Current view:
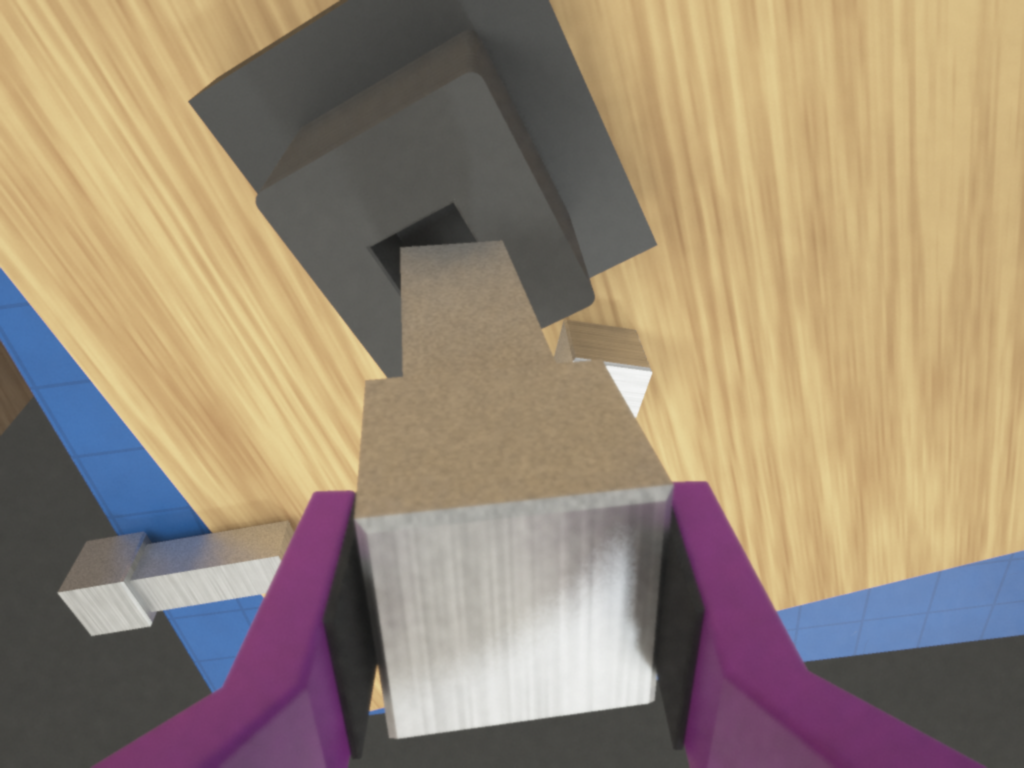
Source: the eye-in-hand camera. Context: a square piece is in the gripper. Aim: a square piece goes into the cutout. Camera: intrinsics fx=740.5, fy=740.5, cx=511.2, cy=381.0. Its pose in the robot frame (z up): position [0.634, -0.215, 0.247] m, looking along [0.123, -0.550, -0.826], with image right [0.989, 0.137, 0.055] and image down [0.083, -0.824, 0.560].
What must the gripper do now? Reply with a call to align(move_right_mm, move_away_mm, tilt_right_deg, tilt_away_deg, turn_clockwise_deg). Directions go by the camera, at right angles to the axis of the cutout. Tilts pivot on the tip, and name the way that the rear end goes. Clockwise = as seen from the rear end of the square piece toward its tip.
align(-4.5, 5.4, -4, 7, -27)
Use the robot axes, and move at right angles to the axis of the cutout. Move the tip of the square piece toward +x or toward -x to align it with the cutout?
-x
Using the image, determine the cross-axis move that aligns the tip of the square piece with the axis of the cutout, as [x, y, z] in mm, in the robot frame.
[-4.2, -5.6, 0.0]
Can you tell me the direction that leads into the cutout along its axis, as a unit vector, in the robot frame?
[0.00, 0.00, -1.00]
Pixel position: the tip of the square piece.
[454, 292]
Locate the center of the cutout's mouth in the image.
[436, 265]
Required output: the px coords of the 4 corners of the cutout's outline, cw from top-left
[369, 248], [453, 203], [500, 281], [420, 321]
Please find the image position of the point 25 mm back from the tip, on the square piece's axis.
[464, 340]
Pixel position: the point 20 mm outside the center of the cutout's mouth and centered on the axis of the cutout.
[433, 304]
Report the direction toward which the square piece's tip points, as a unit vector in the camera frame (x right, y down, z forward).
[-0.14, -0.46, 0.88]
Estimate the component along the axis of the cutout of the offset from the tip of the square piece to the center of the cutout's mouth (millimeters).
24.1
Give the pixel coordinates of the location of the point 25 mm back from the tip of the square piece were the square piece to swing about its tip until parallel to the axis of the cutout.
[453, 355]
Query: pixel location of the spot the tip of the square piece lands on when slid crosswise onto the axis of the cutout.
[432, 313]
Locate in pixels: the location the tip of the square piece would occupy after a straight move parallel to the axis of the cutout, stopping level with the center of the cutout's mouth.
[455, 245]
